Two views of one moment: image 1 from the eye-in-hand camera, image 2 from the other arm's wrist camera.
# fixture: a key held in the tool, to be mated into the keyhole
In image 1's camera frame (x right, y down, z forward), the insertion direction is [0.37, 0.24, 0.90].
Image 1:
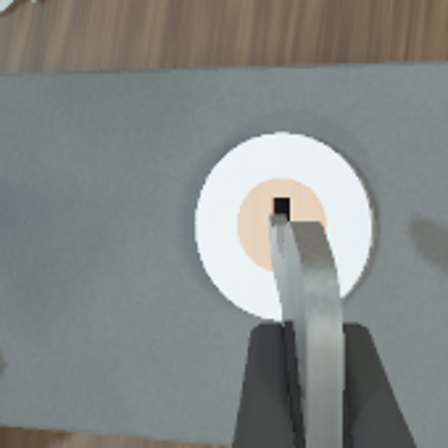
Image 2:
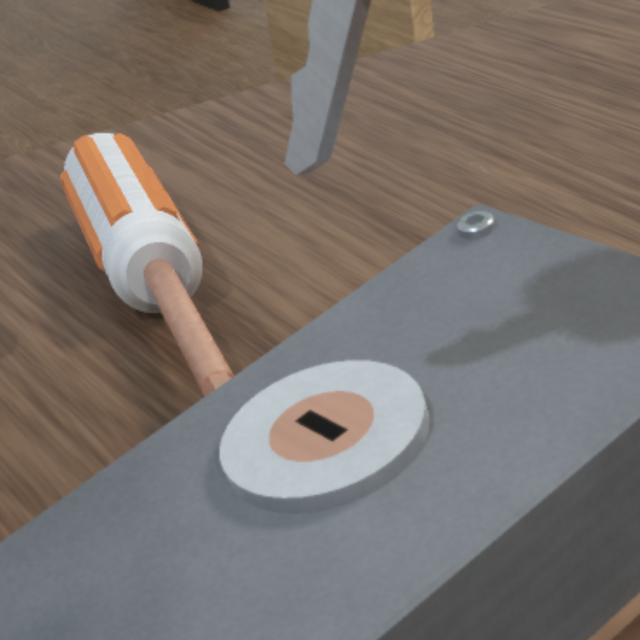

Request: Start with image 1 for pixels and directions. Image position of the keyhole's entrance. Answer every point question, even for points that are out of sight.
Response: (281, 225)

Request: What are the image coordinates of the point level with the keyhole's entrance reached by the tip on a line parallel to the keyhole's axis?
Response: (337, 229)

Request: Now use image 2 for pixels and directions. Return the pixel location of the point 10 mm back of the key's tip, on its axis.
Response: (319, 76)

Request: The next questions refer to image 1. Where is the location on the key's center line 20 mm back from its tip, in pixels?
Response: (296, 298)

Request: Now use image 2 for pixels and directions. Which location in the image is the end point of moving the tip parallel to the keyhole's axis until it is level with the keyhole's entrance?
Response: (371, 390)

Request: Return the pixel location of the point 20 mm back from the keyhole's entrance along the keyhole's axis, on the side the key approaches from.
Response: (264, 275)

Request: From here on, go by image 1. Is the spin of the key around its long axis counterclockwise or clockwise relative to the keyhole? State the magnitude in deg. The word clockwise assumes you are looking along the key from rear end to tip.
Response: 3° clockwise

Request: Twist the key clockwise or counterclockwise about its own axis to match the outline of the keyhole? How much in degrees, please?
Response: 3° counterclockwise

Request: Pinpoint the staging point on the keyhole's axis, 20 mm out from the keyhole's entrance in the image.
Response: (234, 221)

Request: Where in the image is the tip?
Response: (277, 223)

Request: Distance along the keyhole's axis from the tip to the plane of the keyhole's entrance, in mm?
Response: 28.1 mm

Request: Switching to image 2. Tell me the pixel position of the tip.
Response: (297, 168)

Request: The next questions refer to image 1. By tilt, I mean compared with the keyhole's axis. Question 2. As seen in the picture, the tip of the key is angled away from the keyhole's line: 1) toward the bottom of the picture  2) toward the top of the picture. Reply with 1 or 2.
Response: 2

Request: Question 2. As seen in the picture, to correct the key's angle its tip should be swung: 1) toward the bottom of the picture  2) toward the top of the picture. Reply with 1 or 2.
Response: 1

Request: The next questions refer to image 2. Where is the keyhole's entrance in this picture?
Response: (321, 425)

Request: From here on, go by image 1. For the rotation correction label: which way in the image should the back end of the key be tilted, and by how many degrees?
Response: Left, 20°

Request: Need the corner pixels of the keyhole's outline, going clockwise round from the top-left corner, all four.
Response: (272, 197), (290, 197), (290, 253), (272, 252)
